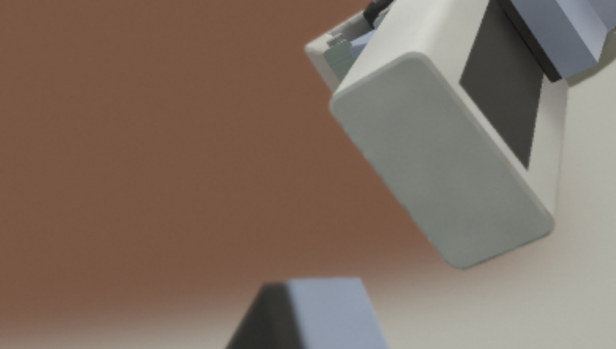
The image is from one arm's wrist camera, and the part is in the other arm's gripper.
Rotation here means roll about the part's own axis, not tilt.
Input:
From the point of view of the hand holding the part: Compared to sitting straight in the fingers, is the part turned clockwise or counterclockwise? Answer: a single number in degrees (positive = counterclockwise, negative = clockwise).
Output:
-4
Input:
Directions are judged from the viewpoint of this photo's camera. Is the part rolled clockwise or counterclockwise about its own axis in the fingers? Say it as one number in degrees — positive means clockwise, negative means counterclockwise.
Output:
-4
